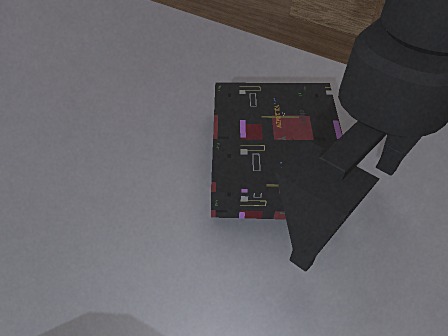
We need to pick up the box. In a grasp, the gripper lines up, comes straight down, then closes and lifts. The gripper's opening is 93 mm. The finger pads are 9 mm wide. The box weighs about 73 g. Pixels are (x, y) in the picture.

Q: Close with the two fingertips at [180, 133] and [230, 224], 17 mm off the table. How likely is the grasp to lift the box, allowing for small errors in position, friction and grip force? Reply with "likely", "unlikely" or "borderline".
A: unlikely
